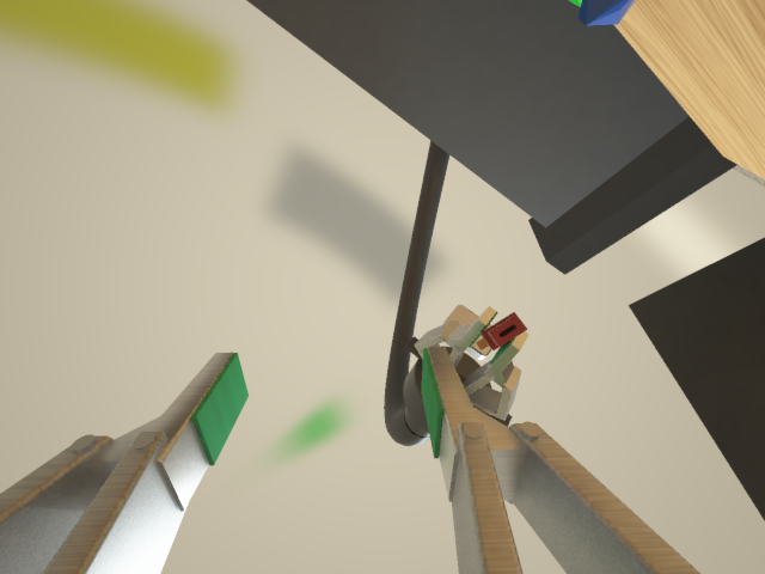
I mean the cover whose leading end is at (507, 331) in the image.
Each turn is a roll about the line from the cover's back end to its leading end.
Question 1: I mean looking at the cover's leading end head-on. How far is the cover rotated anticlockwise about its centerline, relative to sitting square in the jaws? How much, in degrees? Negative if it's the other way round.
-18
